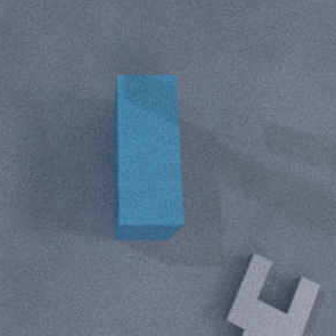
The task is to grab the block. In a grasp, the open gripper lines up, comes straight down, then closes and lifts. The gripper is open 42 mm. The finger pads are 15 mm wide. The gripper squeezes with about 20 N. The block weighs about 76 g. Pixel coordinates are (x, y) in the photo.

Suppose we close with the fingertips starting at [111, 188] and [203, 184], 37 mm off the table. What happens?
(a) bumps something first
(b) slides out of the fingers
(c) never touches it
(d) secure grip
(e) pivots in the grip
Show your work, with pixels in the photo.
Way in: clear.
The fingers overlap it by 4 mm from their tips.
Width at the pads: 28 mm
Once gripped, the pads press on it head-on.
Weight: about 76 g
Center of mass: [144, 161], 18 mm horizontally from the middle of where it's gripped
The pads can hold that.
Answer: d
